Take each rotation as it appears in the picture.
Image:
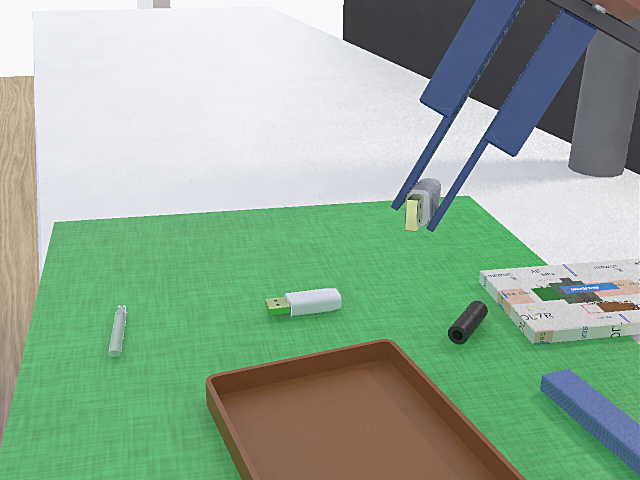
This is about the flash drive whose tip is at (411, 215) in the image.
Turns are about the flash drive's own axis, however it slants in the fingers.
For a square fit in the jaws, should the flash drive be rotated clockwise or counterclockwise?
Clockwise
